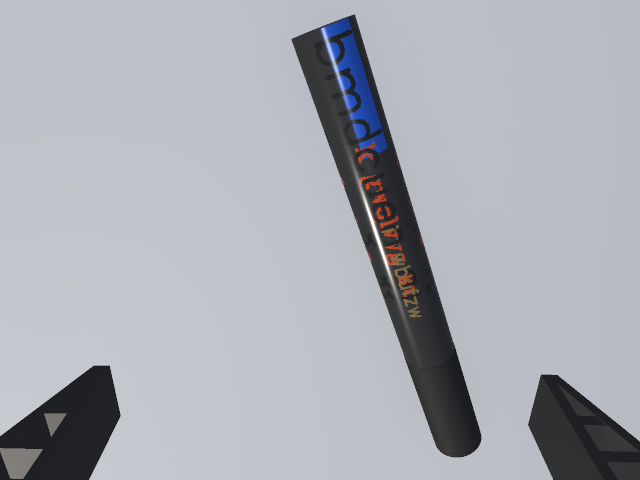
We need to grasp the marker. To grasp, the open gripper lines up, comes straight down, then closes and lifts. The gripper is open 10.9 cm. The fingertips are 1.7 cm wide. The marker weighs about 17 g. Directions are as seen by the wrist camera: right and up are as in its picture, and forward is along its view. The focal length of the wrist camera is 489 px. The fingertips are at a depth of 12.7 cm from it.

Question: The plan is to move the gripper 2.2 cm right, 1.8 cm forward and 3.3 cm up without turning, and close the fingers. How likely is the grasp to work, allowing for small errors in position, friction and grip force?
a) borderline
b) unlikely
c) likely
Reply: c

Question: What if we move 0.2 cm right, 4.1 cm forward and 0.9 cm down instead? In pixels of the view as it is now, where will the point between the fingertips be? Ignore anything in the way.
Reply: [327, 384]
